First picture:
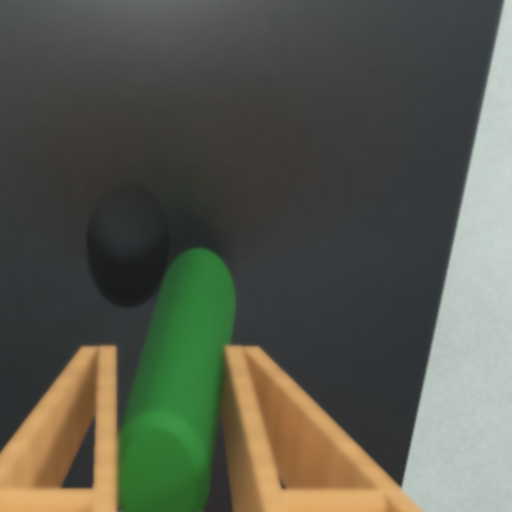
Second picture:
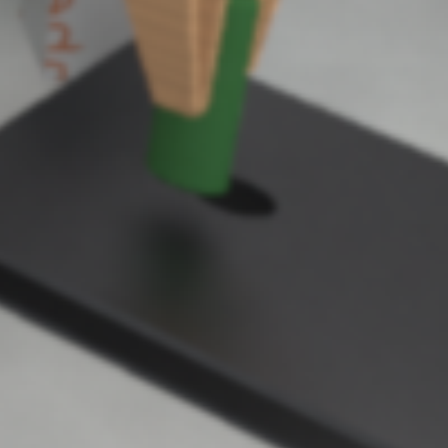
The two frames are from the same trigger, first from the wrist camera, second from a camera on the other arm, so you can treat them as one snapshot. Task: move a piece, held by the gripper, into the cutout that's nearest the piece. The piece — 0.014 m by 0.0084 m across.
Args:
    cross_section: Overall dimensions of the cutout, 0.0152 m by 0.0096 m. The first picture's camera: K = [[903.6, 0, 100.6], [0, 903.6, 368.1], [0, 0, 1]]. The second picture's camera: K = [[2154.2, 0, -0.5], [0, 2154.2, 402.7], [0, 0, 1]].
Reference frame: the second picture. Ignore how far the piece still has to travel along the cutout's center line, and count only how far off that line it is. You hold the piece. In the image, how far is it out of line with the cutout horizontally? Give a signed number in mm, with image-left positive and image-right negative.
+8 mm
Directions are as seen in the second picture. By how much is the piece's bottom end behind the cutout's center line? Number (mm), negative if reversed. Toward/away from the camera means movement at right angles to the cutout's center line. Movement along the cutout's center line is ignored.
-5
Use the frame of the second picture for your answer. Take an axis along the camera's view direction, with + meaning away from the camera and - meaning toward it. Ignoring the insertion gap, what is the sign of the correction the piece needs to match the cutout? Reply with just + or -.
+
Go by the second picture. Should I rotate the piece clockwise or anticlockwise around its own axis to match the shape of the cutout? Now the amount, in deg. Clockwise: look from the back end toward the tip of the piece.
0 degrees
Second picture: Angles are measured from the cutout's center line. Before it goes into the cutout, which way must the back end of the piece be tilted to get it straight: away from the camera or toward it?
The back end must be tilted 9° toward the camera.
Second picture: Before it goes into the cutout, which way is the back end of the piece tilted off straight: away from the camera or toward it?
The back end is tilted 9° away from the camera.
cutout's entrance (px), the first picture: (127, 248)
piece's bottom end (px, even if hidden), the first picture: (198, 301)
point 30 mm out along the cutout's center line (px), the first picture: (120, 390)
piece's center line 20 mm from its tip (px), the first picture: (175, 405)
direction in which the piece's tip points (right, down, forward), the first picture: [0.19, -0.54, 0.82]
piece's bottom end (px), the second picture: (184, 180)
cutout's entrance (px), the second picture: (232, 194)
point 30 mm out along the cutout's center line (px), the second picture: (259, 24)
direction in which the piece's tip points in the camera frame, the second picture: [-0.11, 0.85, 0.52]
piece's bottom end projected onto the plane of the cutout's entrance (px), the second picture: (181, 206)
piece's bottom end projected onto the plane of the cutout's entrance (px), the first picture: (196, 283)
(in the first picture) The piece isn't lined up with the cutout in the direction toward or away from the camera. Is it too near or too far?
Too far
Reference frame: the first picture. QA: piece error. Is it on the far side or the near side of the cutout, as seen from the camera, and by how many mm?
Far side, 5 mm
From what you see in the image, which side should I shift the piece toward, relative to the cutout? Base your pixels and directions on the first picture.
The left
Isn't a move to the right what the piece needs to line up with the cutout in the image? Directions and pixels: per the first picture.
No
